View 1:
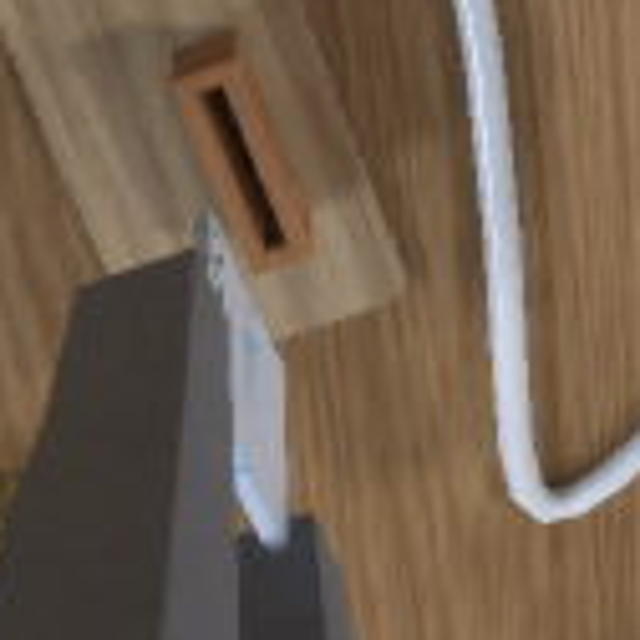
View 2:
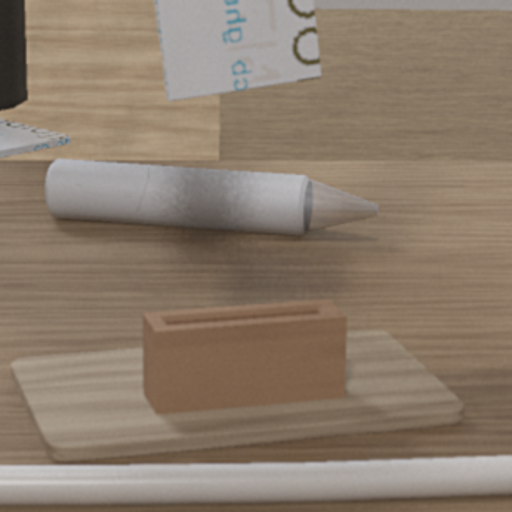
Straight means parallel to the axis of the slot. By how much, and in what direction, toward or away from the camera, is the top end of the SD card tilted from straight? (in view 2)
2° away from the camera

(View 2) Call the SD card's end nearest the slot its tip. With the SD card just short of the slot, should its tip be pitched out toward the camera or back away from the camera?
Back away from the camera

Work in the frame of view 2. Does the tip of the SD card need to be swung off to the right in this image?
No.

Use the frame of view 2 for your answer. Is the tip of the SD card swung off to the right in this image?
Yes.
